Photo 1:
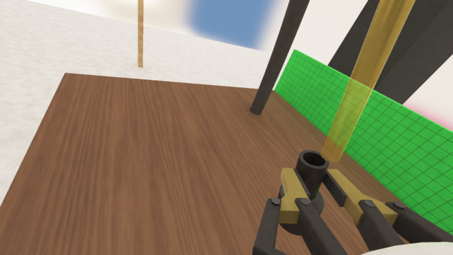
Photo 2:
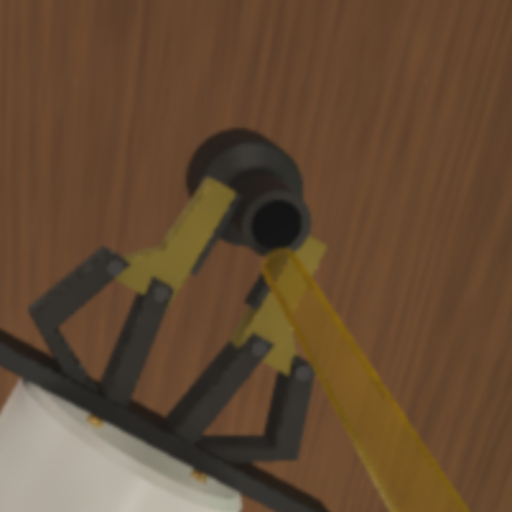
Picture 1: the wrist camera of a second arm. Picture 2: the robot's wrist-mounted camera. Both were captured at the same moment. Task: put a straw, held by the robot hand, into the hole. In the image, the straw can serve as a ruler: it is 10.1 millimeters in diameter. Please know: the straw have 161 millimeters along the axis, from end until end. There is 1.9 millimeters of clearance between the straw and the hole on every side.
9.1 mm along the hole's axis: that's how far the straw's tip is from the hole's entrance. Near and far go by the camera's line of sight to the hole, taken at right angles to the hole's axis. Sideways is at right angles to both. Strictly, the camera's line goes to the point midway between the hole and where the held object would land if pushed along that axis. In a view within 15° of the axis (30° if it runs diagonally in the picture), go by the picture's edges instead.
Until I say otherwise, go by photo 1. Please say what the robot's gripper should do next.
Swing the straw's rear end 2° away from the viewer, pivoting on its tip. Move the straw 7.9 mm to the left and 4.2 mm away from the viewer. Then guide it straight in.
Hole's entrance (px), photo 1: (313, 158)
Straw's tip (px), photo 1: (330, 156)
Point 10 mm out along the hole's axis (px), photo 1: (317, 147)
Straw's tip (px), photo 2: (281, 266)
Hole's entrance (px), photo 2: (276, 224)
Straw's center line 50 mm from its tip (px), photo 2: (324, 338)
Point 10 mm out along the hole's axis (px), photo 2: (285, 234)
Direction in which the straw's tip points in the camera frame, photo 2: [0.04, -0.37, 0.93]
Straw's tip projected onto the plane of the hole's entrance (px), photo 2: (273, 256)
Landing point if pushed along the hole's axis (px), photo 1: (325, 167)
